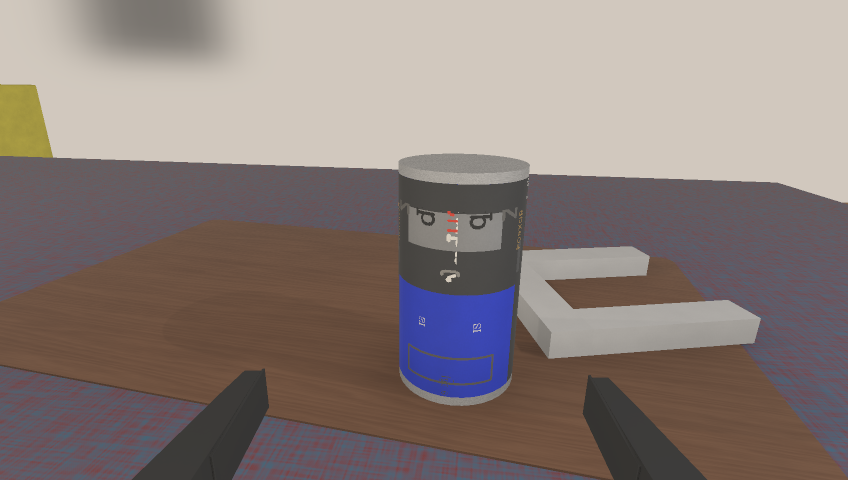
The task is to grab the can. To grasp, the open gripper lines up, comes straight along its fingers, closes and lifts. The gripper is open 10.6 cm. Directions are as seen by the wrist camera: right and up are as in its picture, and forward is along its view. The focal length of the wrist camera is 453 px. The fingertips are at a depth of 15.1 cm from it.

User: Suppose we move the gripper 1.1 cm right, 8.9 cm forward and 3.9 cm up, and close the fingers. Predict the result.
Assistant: It's held firmly, and lifts cleanly.

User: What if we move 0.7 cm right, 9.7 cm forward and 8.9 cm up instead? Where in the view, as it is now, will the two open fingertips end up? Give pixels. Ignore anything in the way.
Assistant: [341, 167] and [535, 170]

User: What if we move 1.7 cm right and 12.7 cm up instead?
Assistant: [317, 8] and [636, 12]

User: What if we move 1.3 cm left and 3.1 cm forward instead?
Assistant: [260, 362] and [525, 368]

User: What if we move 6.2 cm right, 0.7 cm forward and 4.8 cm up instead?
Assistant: [451, 242] and [757, 248]

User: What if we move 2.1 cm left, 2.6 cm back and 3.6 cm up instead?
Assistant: [158, 288] and [543, 295]

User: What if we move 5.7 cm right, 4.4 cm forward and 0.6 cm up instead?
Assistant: [433, 340] and [680, 345]

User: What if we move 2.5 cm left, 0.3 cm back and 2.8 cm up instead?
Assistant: [186, 304] and [511, 310]

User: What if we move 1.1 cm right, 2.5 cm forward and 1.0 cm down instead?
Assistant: [317, 391] and [589, 397]
